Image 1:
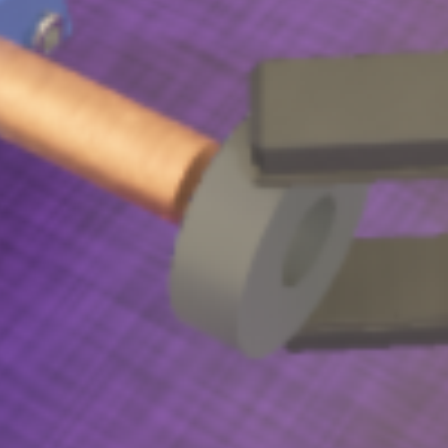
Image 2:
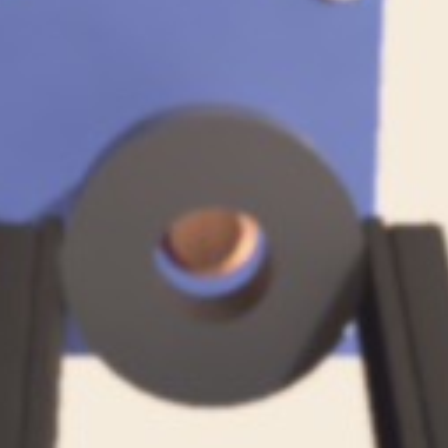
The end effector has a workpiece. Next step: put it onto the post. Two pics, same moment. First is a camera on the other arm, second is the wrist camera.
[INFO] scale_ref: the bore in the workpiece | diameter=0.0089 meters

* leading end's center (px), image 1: [240, 207]
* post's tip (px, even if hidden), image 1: [209, 189]
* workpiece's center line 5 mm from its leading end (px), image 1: [287, 231]
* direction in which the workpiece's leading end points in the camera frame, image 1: [-0.86, -0.40, 0.32]
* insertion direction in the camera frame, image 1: [-0.86, -0.40, 0.32]
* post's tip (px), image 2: [206, 232]
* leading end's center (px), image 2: [208, 241]
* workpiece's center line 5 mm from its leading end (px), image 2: [212, 258]
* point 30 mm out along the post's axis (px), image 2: [231, 361]
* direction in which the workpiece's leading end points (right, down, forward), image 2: [-0.01, -0.21, 0.98]
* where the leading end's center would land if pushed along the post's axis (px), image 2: [206, 230]
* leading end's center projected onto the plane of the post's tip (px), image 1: [207, 191]
